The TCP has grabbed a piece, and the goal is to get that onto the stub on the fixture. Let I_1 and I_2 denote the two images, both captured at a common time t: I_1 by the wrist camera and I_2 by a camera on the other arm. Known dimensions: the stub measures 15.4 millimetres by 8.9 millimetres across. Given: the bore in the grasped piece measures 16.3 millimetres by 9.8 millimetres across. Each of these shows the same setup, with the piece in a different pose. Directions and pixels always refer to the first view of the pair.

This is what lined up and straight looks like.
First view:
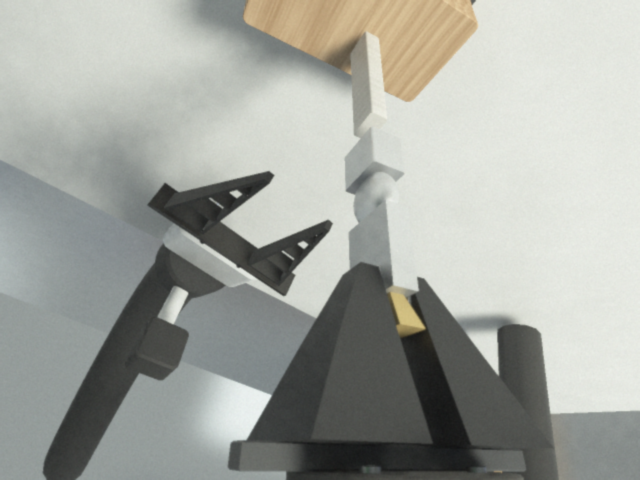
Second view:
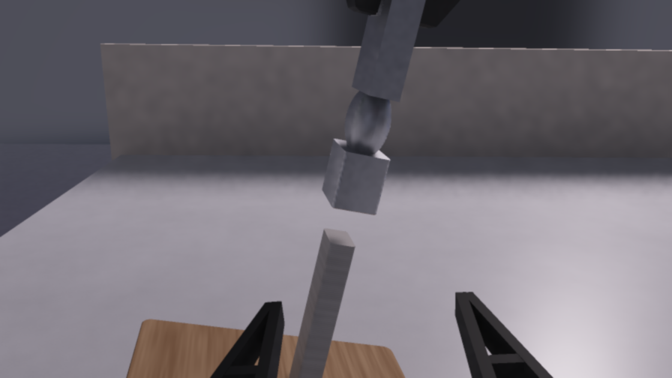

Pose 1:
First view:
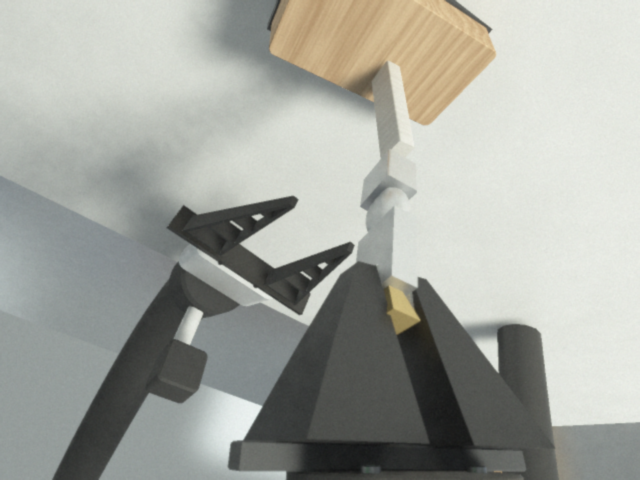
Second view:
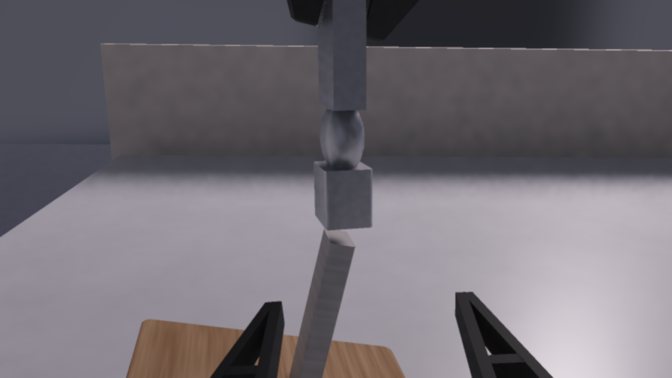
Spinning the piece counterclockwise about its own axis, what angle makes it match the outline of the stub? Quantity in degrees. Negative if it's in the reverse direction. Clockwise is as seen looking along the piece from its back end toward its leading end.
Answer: -0.8
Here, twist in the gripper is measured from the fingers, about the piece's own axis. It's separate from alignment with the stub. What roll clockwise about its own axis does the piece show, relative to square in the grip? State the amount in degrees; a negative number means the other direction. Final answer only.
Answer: -0.3
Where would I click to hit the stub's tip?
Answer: [397, 154]
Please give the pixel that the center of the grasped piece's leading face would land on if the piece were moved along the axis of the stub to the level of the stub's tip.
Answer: [387, 160]
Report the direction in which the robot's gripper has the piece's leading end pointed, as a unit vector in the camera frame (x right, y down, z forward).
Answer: [0.16, -0.73, 0.66]
